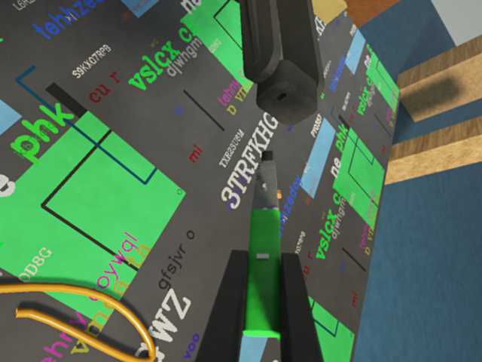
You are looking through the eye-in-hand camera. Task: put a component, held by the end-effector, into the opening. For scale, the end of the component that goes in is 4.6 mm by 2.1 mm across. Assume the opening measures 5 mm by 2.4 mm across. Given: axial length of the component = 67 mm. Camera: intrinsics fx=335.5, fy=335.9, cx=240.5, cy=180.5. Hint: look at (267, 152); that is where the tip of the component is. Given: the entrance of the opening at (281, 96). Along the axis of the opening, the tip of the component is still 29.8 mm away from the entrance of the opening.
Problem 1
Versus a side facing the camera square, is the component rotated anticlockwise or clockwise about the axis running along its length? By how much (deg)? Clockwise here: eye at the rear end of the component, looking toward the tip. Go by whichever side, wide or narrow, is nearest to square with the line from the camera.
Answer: Can't tell exactly from this view: somewhere between 14 degrees clockwise and 16 degrees anticlockwise. I'd look again from closer, or from another side.
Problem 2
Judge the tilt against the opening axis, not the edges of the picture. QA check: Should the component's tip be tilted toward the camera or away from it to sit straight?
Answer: The tip should be tilted 7° toward the camera.
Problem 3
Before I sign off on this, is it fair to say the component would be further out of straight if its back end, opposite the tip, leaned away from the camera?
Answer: No
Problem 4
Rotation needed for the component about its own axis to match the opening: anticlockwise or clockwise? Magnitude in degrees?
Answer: Can't tell exactly from this view: somewhere between 14 degrees anticlockwise and 45 degrees anticlockwise. I'd look again from closer, or from another side.
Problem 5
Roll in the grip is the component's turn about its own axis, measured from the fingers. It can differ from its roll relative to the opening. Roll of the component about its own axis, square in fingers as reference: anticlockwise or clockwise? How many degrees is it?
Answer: Can't tell exactly from this view: somewhere between 4 degrees clockwise and 27 degrees anticlockwise. I'd look again from closer, or from another side.
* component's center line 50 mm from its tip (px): (263, 275)
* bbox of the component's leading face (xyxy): [261, 150, 273, 154]
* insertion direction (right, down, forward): [0.08, -0.86, 0.51]
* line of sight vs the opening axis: 45 degrees
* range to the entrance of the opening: 15.1 cm
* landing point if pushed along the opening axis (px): (269, 97)
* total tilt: 7 degrees
